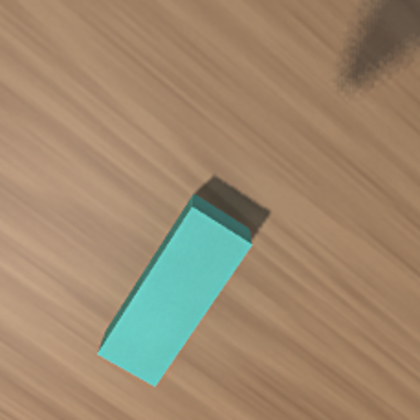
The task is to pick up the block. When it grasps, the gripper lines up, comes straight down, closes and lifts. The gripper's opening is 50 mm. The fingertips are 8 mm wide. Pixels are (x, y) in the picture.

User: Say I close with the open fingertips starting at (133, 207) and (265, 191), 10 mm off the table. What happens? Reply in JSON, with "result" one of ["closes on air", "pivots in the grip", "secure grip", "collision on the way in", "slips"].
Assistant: {"result": "slips"}
